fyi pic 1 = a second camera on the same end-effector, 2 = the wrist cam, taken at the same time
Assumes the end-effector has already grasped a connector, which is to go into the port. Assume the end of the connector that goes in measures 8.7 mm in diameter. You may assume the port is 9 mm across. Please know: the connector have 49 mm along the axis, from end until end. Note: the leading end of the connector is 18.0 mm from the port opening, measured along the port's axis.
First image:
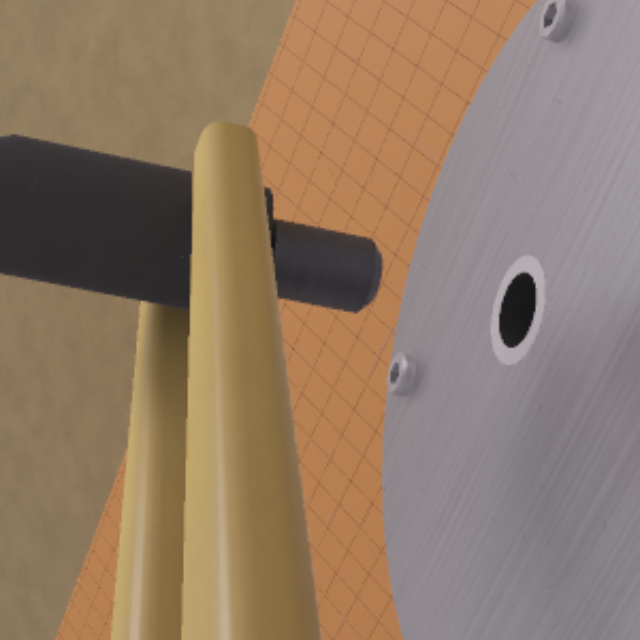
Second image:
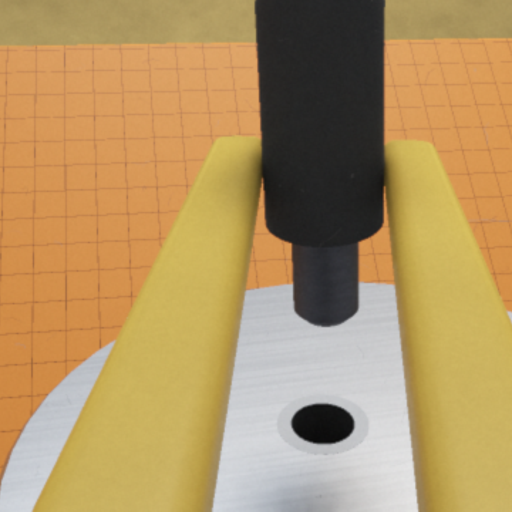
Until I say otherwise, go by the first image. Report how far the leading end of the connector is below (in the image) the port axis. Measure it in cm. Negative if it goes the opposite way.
-0.01
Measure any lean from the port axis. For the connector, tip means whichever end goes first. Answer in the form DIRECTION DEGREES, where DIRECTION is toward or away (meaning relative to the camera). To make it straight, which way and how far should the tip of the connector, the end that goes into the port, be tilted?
away 3
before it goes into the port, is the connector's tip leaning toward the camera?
yes
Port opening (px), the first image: (517, 310)
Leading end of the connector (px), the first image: (373, 277)
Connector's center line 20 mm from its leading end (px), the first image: (202, 243)
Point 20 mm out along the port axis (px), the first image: (356, 274)
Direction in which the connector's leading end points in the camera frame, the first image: [0.97, 0.19, 0.15]
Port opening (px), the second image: (323, 423)
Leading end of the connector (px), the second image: (326, 314)
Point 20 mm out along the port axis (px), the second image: (326, 301)
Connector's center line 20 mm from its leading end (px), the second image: (323, 176)
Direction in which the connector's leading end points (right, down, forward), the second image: [0.03, 0.92, 0.40]
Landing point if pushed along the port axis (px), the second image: (323, 423)
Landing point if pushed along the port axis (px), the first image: (517, 309)
